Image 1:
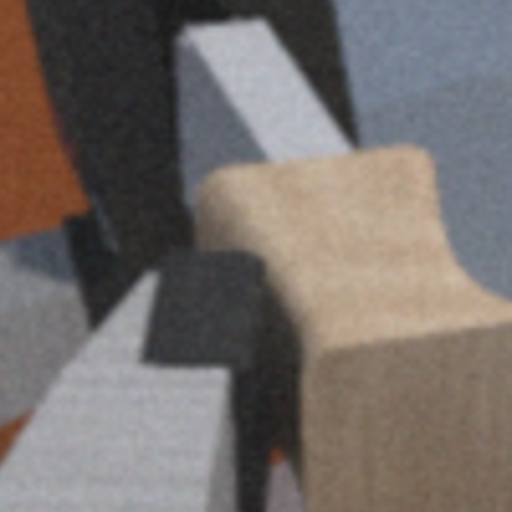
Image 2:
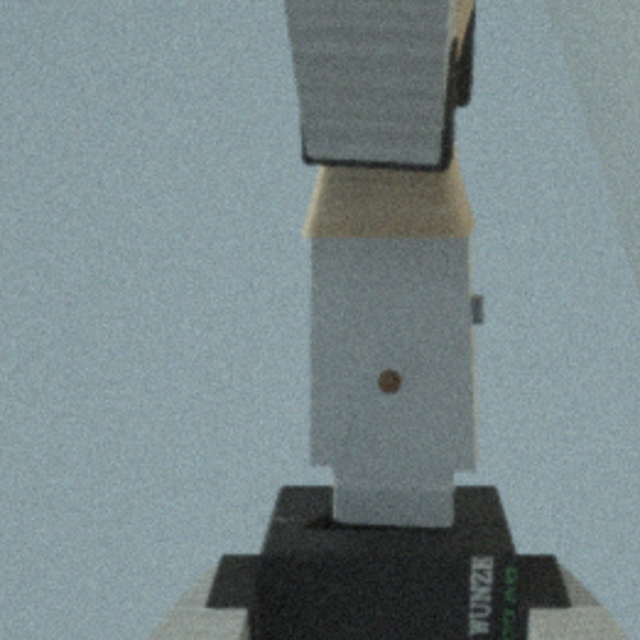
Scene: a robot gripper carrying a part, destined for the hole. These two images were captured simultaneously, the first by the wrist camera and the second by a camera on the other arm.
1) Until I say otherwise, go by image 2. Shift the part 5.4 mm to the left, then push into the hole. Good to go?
Not yet. Turn the part 8.9° anticlockwise, as seen from its back end. Then make that move, and slide it straight in.
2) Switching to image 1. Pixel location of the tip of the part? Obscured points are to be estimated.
(210, 114)
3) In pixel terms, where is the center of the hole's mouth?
(201, 69)
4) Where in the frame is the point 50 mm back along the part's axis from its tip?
(327, 296)
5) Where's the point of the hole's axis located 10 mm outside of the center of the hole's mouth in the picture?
(221, 98)
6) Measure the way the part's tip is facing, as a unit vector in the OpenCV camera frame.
[-0.32, -0.31, 0.90]
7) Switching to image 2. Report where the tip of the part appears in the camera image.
(396, 517)
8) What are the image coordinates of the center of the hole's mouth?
(363, 518)
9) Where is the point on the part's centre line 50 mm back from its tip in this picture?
(392, 214)
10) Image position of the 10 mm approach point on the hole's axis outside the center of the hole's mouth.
(363, 462)
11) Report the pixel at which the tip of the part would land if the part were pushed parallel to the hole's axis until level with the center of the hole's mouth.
(396, 518)
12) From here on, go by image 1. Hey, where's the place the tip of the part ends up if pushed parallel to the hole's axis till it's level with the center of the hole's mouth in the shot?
(209, 114)
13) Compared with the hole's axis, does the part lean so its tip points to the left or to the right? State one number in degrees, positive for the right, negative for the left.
0.7
